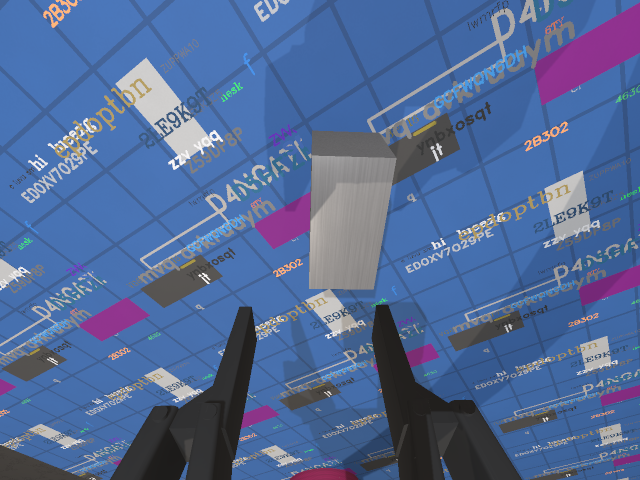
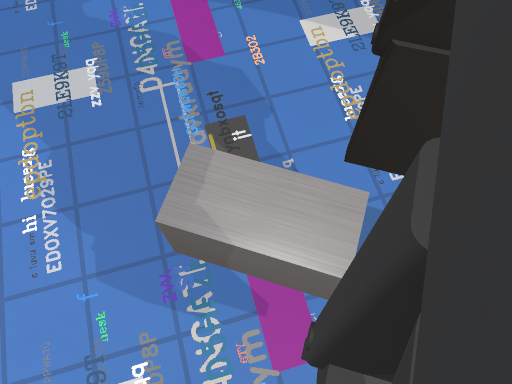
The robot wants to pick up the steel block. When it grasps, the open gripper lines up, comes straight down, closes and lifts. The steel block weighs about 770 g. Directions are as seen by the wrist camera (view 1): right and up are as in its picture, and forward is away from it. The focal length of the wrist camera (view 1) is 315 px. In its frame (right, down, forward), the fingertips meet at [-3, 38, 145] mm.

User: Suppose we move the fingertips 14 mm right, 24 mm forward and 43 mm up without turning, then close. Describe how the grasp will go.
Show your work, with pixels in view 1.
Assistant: Open fingertips: [289, 232] and [391, 231]
Their height above the table: 21 mm
Way in: clear.
The fingers overlap it by 18 mm from their tips.
Width at the pads: 35 mm
Once gripped, the pads press on it head-on.
Weight: about 770 g
Center of mass: [343, 211], 12 mm horizontally from the middle of where it's gripped
The pads can hold that.
Answer: It's held firmly, and lifts cleanly.
